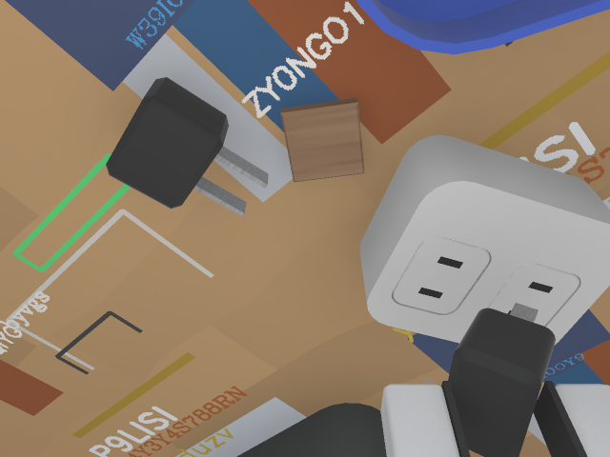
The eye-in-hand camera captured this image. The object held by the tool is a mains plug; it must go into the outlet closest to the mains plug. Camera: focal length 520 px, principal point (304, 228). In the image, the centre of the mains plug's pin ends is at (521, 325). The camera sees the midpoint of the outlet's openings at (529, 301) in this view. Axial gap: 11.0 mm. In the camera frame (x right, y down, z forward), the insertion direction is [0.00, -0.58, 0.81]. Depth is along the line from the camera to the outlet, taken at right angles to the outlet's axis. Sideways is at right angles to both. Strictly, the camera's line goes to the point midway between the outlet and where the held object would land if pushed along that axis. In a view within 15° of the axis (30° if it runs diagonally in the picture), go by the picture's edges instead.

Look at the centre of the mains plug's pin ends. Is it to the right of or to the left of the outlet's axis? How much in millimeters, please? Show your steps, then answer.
Tip at (521, 325), outlet at (529, 301)
Gap along the axis ≈ 11.0 mm
Pushed straight in, it lands at (509, 299)
Its miss has a component of 17.0 px to the left
Scale that way ≈ 3.39 px/mm
Offset = 17.0 / 3.39 = 5.0 mm
So: Left, 5.0 mm
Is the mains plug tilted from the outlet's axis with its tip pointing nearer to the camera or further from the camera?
Further
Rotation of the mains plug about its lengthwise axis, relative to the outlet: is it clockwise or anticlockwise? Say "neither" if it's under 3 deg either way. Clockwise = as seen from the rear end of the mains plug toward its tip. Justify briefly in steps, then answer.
Across its tip, its midline runs from (510, 322) to (532, 329)
Matched to the outlet, that would run from (511, 319) to (531, 332)
So it's rolled about 19° anticlockwise
So: Anticlockwise
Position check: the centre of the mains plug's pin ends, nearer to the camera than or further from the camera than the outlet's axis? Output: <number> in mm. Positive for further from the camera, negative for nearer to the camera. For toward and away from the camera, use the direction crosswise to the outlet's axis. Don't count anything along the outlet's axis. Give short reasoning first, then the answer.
Tip at (521, 325), outlet at (529, 301)
Gap along the axis ≈ 11.0 mm
Pushed straight in, it lands at (509, 299)
Its miss has a component of 9.0 px nearer to the camera
Scale that way ≈ 2.25 px/mm
Offset = 9.0 / 2.25 = 4.0 mm
So: -4.0
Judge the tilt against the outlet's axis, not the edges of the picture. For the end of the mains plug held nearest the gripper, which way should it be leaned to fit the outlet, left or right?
right
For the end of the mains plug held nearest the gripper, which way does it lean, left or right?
left
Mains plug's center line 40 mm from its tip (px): (485, 409)
